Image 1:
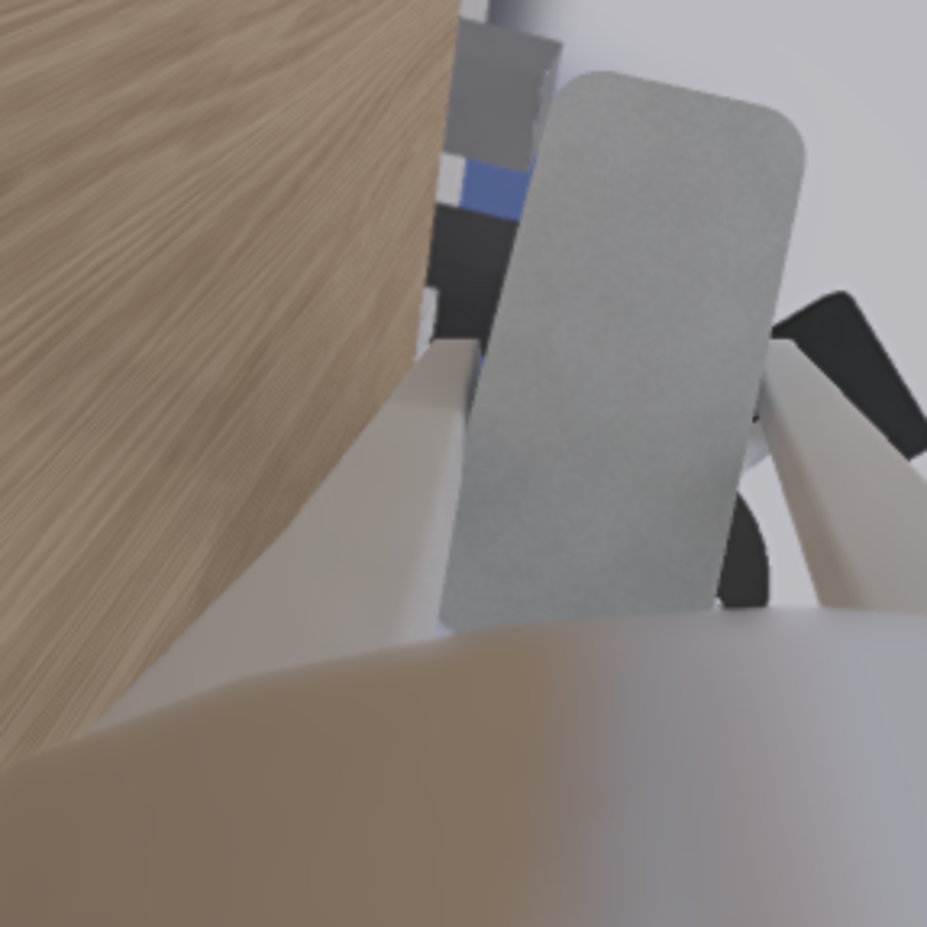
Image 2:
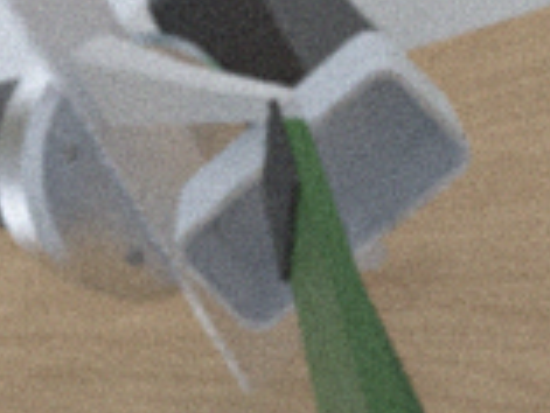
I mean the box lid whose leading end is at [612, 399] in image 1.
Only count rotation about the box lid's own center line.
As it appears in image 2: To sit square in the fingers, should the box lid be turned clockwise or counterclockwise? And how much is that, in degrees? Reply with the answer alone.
Clockwise, 13°

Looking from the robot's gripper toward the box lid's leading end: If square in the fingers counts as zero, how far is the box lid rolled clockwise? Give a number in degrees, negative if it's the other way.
13

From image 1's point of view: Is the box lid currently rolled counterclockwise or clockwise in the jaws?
Clockwise
